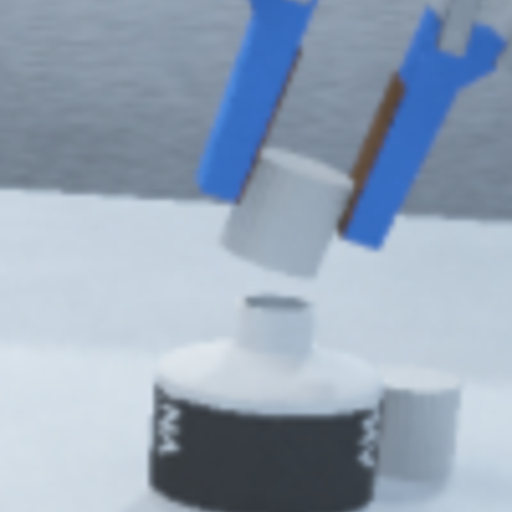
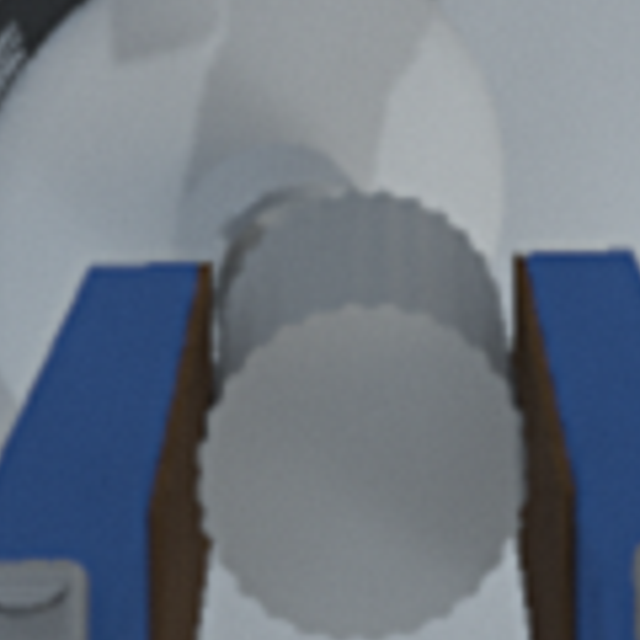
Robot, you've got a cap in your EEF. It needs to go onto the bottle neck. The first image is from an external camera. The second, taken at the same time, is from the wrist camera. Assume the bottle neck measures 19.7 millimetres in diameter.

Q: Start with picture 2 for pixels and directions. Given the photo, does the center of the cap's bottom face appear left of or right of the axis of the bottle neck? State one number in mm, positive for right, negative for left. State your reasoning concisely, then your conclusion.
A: Leading end at [363, 333], bottle neck at [297, 285]
Gap along the axis ≈ 11.2 mm
Pushed straight on, it lands at [329, 283]
Its miss has a component of 32.1 px right
Scale that way ≈ 10.28 px/mm
Offset = 32.1 / 10.28 = 3.1 mm
Final answer: 3.1
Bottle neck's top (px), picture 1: [276, 302]
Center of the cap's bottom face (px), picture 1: [267, 258]
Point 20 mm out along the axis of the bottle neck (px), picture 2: [358, 380]
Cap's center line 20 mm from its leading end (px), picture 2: [363, 443]
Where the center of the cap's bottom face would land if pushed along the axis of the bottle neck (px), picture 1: [263, 301]
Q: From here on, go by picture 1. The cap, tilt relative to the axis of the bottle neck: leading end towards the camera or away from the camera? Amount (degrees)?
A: 0 degrees
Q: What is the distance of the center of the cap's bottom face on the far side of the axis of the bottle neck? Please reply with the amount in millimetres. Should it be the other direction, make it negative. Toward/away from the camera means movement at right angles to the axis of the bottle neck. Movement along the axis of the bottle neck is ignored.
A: 0.0
